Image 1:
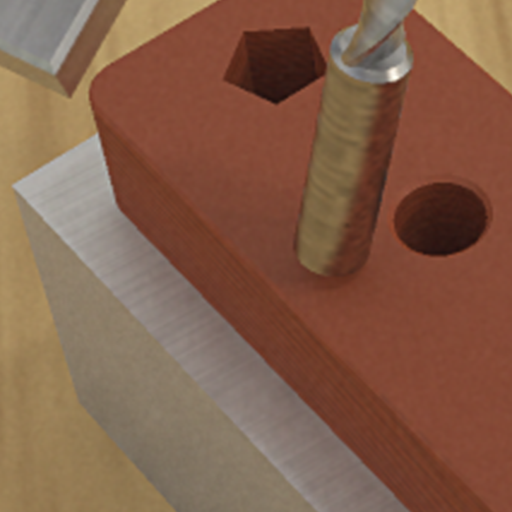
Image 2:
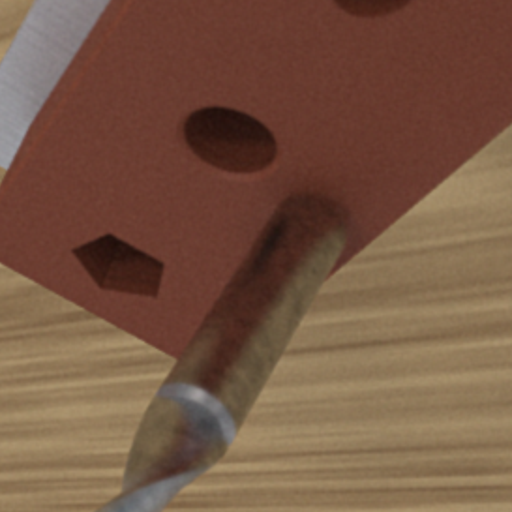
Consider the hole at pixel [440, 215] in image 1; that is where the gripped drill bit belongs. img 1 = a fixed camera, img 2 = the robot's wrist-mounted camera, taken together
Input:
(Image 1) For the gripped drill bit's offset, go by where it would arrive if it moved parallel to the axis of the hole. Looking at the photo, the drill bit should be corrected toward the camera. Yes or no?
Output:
No
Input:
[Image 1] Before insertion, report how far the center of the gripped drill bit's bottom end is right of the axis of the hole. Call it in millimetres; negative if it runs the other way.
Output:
-12.3
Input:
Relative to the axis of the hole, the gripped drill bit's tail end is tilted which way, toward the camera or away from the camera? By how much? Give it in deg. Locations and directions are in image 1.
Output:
Away, 1 degree
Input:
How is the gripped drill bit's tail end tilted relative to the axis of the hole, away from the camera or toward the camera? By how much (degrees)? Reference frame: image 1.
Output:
Away, 1 degree
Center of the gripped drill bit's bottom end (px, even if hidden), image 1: [330, 252]
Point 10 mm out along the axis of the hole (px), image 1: [434, 157]
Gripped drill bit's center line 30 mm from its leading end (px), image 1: [370, 59]
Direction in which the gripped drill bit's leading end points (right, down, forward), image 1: [-0.22, 0.69, 0.68]
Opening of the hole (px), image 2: [228, 145]
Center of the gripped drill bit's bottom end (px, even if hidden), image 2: [312, 223]
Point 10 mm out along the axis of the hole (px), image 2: [201, 214]
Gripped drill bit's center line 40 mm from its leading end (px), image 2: [151, 486]
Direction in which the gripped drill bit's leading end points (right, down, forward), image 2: [0.49, -0.54, 0.68]
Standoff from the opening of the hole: 1.2 mm
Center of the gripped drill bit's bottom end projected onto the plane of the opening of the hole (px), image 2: [314, 214]
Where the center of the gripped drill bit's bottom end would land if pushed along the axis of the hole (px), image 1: [331, 258]
